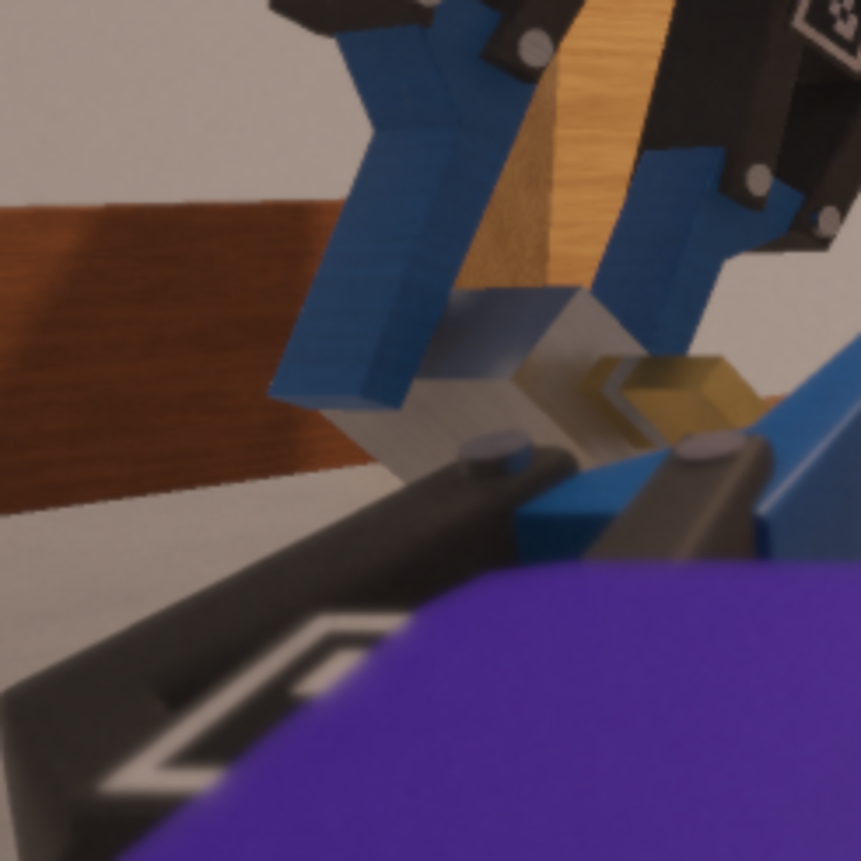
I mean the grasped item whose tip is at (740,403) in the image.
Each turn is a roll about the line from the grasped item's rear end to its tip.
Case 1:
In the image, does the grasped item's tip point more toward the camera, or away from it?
toward
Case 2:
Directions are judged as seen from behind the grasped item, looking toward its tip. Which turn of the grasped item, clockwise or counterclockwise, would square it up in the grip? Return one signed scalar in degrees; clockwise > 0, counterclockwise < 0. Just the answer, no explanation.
19
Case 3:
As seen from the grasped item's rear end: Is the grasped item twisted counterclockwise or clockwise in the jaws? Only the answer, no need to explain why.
counterclockwise
